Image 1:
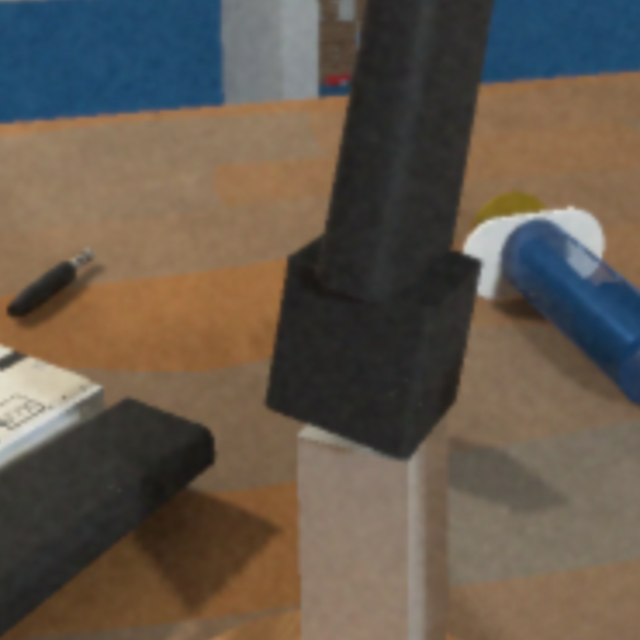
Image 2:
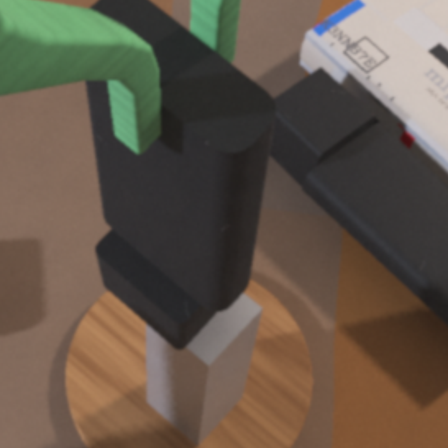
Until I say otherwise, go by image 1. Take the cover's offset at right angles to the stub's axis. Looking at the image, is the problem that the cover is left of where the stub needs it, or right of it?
It's left of it.
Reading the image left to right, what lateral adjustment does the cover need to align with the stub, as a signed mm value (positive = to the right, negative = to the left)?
+1.7 mm
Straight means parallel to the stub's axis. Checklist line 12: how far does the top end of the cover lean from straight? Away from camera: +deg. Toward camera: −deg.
2°
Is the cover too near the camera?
Yes
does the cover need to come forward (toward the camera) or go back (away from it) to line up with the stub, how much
back, 7.0 mm
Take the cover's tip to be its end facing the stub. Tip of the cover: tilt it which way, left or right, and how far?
10° to the right
